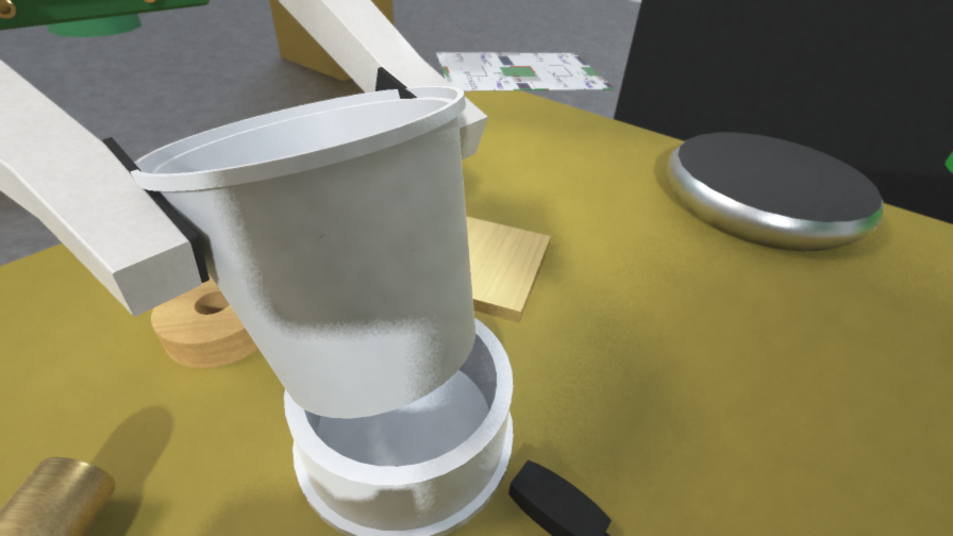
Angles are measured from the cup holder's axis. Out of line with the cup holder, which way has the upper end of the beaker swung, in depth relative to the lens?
Away from the lens

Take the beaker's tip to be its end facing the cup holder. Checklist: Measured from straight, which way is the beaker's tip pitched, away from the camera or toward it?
The tip is pitched 13° toward the camera.

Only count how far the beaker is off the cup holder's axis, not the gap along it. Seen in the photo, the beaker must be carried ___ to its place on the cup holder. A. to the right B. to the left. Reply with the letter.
A

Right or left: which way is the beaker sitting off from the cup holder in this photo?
left

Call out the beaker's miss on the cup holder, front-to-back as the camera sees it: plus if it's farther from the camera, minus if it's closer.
+2.0 mm

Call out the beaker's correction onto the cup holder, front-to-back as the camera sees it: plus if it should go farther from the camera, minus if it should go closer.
-2.0 mm

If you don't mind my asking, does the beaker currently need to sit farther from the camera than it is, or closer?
closer

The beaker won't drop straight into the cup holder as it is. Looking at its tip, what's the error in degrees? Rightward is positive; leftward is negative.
+10°
